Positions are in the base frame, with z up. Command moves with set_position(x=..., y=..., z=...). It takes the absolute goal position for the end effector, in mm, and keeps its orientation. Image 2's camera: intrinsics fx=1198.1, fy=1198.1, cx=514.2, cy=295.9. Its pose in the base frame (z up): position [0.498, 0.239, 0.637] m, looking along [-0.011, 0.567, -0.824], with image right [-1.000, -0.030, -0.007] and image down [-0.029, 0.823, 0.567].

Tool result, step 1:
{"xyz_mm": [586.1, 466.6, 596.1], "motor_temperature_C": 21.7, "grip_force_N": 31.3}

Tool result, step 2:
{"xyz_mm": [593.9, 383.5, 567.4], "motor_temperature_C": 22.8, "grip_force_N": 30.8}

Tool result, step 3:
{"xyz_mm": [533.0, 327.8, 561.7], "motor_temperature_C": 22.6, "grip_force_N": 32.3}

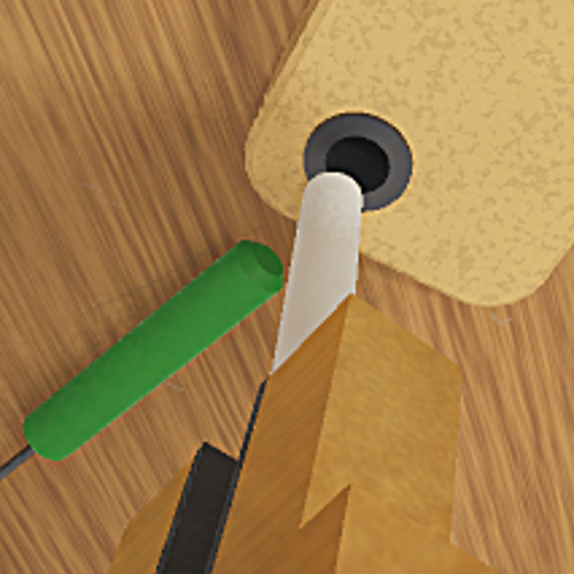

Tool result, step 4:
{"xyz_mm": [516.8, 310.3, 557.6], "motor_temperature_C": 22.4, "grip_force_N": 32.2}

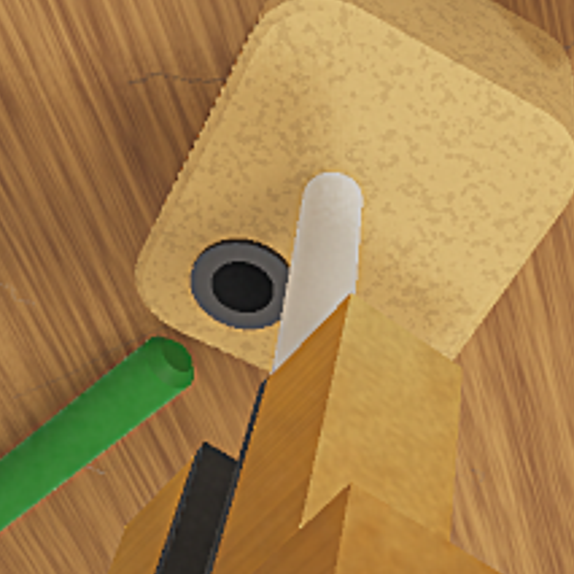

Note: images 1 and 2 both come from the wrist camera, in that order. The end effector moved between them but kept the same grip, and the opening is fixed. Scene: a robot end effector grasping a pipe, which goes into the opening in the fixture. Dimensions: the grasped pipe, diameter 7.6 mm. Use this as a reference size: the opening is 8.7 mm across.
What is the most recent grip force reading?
32.2 N
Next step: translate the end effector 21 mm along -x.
set_position(x=495.8, y=310.3, z=557.6)
